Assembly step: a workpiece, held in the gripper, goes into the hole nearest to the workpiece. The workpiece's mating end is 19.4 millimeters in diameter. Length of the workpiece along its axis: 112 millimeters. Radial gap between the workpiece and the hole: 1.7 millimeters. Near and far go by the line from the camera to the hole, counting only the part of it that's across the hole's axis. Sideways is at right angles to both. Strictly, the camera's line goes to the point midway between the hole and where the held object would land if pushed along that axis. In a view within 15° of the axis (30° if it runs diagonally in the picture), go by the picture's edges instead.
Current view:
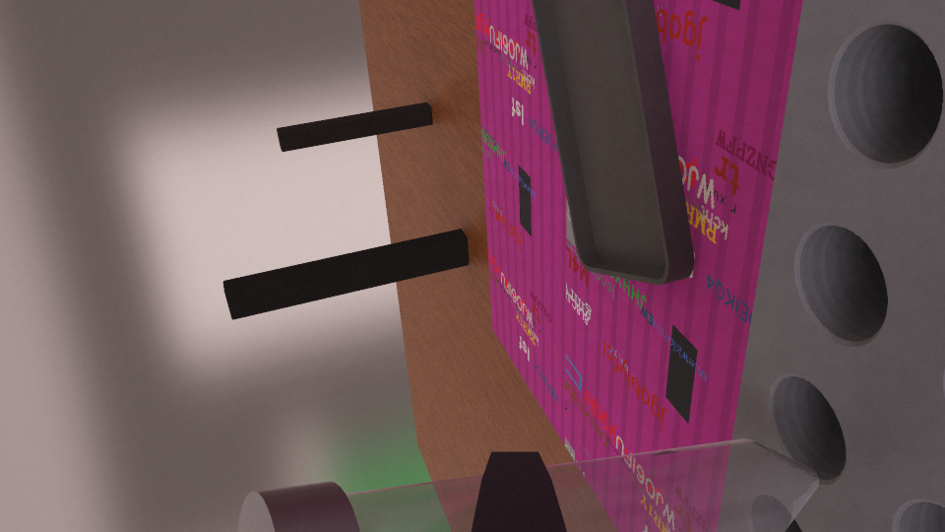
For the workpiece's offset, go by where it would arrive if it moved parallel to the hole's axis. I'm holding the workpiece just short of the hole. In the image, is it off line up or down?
down

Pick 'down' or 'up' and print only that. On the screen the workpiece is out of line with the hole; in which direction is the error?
down

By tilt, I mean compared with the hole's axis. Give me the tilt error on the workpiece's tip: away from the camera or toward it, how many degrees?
Away from the camera, 19.9°

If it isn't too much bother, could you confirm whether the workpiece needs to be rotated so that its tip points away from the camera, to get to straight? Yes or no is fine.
No

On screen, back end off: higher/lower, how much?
Higher, 5.8°

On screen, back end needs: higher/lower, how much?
Lower, 5.8°

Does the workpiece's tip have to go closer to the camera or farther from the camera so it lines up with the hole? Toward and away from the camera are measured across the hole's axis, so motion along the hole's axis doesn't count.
Farther

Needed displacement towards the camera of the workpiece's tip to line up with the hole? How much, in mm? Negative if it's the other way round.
-5.2
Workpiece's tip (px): [808, 479]
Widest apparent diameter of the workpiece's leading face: 25 px
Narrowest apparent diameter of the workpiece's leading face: 19 px
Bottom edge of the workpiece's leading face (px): [813, 491]
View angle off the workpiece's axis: 38.3°
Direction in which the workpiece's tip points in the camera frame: [0.86, 0.02, 0.51]
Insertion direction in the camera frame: [0.94, -0.22, 0.25]
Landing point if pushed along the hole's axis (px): [838, 468]
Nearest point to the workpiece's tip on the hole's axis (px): [775, 438]
